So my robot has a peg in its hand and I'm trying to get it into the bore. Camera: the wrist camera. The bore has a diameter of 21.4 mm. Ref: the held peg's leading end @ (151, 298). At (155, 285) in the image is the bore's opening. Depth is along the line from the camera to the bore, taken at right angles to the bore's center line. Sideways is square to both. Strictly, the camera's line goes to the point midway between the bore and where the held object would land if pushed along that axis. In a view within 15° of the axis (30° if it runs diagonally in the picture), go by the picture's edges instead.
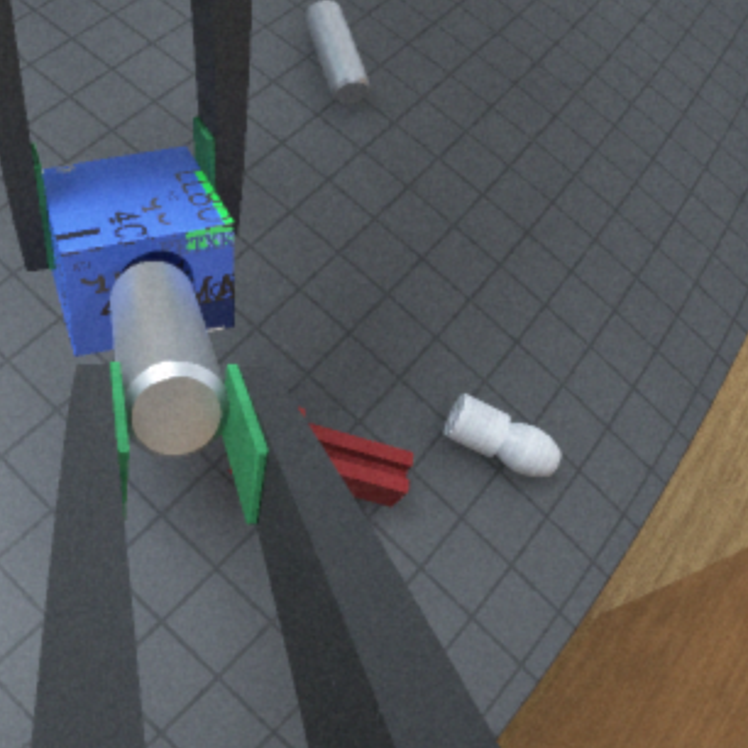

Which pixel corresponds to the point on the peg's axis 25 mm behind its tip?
(160, 338)
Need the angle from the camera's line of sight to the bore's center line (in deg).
36°
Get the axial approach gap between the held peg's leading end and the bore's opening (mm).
13.5 mm
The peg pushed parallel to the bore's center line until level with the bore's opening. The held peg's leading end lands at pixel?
(140, 269)
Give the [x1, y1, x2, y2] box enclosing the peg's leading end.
[117, 266, 185, 329]
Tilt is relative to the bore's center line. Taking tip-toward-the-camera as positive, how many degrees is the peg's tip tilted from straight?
-15 degrees
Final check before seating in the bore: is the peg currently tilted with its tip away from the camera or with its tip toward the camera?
It is tilted with its tip 15° away from the camera.
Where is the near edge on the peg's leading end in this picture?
(140, 268)
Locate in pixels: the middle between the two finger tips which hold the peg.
(171, 395)
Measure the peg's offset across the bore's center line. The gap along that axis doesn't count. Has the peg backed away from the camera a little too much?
No
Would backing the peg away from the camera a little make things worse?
No
